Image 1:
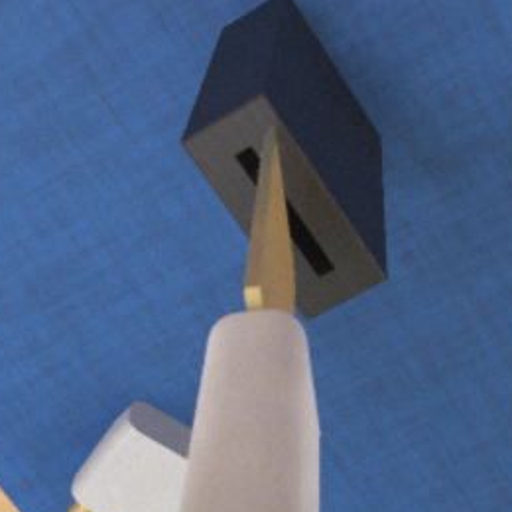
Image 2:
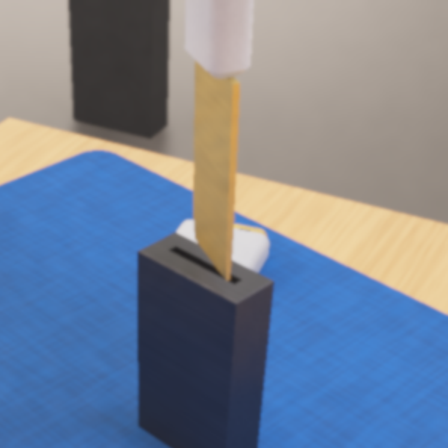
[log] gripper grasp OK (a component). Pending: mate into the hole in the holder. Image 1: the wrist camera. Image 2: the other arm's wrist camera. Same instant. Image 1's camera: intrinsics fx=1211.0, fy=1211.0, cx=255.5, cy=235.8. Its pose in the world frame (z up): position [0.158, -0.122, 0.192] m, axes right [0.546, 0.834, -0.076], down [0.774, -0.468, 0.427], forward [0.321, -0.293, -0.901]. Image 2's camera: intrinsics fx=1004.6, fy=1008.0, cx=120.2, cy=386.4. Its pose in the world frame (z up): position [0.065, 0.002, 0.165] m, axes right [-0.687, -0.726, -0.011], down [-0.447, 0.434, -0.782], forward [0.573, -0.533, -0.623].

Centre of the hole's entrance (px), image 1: [285, 213]
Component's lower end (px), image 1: [281, 196]
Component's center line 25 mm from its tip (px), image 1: [274, 272]
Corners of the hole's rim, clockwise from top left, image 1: [233, 155], [251, 145], [335, 268], [318, 277]
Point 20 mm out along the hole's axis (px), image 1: [277, 273]
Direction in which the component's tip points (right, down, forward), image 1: [0.05, -0.42, 0.91]
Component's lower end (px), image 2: [211, 258]
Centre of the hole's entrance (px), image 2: [204, 264]
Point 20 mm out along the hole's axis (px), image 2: [207, 196]
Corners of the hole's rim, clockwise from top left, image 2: [168, 250], [176, 246], [242, 280], [234, 284]
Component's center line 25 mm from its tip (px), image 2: [213, 170]
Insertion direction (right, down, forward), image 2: [0.01, 0.78, 0.62]
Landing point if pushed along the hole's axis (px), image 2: [210, 274]
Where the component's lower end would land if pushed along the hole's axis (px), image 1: [283, 183]

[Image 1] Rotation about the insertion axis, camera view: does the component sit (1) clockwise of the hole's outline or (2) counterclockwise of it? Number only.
1

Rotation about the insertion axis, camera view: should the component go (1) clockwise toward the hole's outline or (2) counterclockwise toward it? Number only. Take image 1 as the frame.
2

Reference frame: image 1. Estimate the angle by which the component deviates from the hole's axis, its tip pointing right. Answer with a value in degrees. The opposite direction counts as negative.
-1

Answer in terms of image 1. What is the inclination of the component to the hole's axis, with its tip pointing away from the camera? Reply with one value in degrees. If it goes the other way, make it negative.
1

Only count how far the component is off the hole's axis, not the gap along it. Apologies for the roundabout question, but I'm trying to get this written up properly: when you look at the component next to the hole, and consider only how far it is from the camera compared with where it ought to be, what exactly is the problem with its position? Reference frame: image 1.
It's too close to the camera

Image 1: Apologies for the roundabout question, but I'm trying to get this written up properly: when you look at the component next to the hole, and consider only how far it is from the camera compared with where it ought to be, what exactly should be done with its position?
Move it farther from the camera
